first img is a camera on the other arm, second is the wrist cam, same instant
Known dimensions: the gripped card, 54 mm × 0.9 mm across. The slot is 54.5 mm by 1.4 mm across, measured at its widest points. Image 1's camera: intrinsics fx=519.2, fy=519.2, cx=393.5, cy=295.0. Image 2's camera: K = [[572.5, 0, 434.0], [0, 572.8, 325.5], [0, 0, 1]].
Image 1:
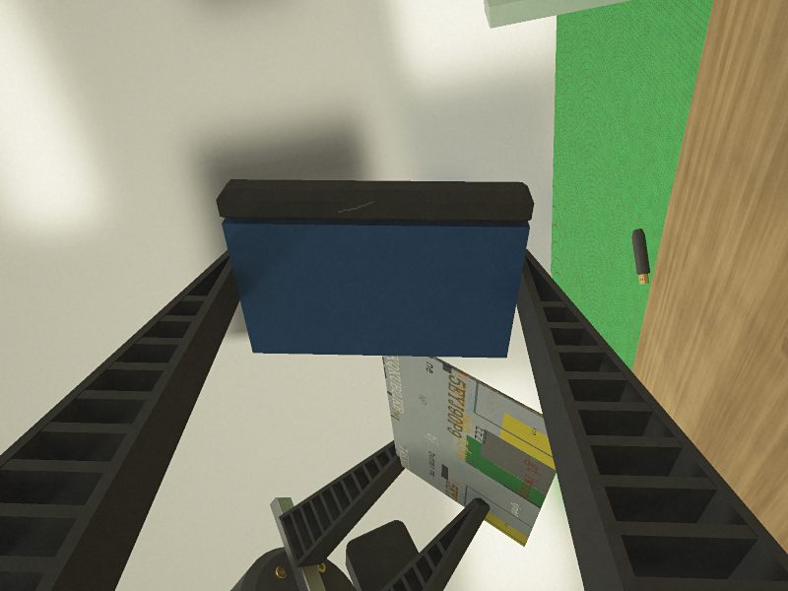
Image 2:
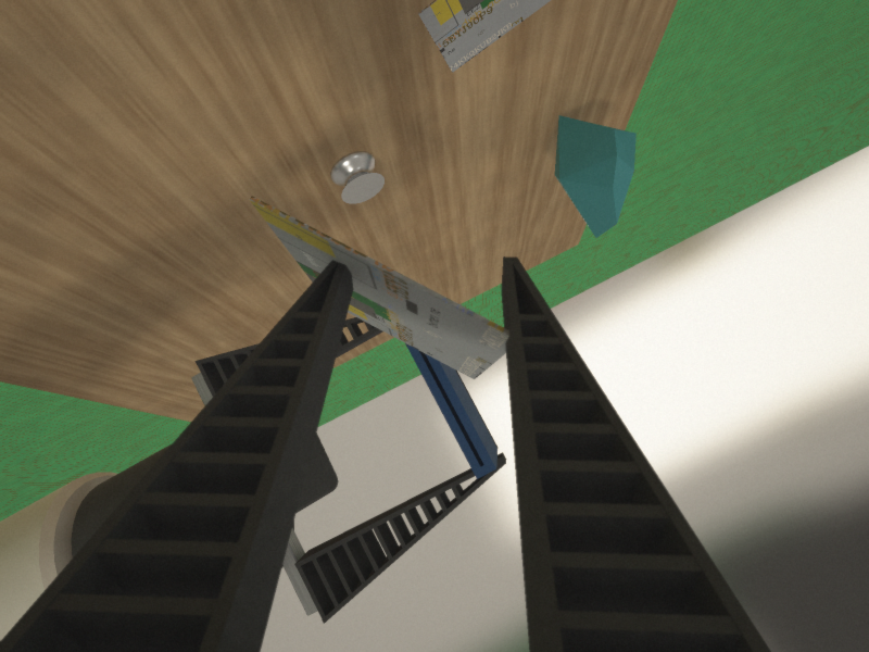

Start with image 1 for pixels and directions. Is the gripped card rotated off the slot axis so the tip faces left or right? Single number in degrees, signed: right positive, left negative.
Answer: -3
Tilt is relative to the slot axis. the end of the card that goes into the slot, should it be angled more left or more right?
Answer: right
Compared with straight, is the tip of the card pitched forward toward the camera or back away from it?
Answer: The tip is pitched forward toward the camera.
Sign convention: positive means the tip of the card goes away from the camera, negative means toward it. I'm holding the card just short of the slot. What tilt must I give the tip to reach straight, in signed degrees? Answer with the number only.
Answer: 11
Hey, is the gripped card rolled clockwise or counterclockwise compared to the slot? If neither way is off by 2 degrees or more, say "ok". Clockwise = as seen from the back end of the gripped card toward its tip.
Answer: Counterclockwise
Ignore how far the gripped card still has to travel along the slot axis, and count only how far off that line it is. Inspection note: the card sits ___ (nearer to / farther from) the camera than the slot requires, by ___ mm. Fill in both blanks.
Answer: Nearer to, 2.5 mm
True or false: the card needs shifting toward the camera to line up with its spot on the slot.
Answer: False
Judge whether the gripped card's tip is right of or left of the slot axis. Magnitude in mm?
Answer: Right, 21.5 mm
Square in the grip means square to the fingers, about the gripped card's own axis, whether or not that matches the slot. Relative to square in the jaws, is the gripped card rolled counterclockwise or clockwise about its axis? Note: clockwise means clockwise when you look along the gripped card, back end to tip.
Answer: Clockwise
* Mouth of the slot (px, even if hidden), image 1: [379, 345]
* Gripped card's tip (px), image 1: [467, 374]
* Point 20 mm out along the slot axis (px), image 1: [381, 399]
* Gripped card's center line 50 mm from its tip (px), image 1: [460, 460]
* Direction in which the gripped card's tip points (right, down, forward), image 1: [-0.06, -0.66, -0.75]
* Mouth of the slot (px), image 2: [443, 391]
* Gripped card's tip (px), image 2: [400, 339]
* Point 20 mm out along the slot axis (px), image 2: [435, 397]
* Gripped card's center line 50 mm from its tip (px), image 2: [393, 308]
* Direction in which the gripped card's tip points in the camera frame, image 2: [-0.02, 0.17, 0.99]
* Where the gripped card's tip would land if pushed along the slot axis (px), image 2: [404, 339]
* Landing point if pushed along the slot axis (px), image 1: [469, 356]
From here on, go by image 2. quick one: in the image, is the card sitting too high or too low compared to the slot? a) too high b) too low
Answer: a
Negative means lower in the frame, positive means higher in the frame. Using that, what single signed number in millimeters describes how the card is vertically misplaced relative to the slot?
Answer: +17.3 mm
